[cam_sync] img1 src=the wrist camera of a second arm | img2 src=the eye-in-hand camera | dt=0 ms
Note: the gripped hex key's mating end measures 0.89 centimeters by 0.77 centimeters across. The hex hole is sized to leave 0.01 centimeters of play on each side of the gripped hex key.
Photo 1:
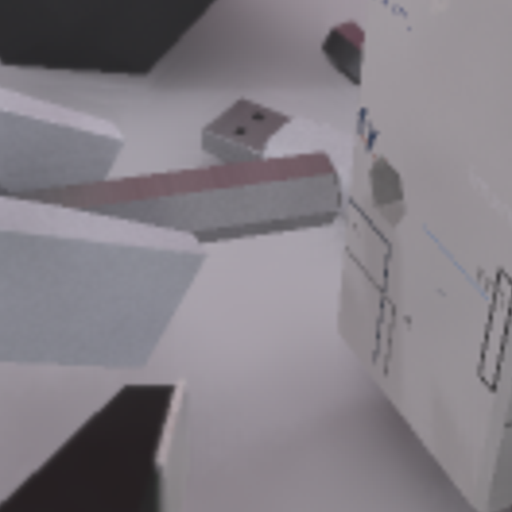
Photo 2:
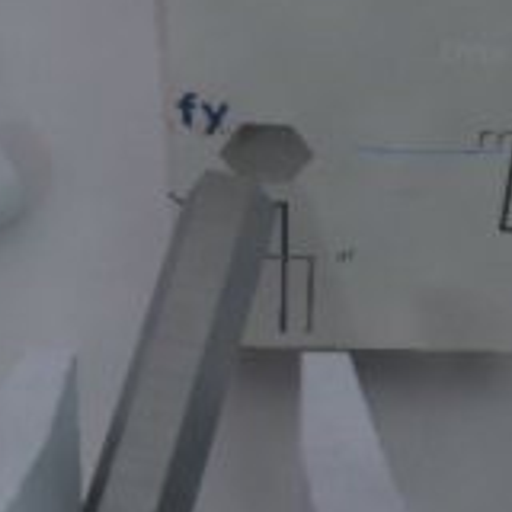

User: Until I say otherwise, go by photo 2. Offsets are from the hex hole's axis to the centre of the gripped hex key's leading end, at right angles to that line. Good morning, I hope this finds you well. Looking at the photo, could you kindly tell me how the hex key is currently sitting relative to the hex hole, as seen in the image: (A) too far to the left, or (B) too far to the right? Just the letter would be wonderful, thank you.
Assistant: A
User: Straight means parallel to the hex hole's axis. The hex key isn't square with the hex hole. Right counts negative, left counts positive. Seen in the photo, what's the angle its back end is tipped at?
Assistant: 11°
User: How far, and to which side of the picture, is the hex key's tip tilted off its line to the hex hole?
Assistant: 11° to the right
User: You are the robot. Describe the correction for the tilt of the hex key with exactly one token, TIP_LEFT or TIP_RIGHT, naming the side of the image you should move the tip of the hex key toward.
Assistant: TIP_LEFT
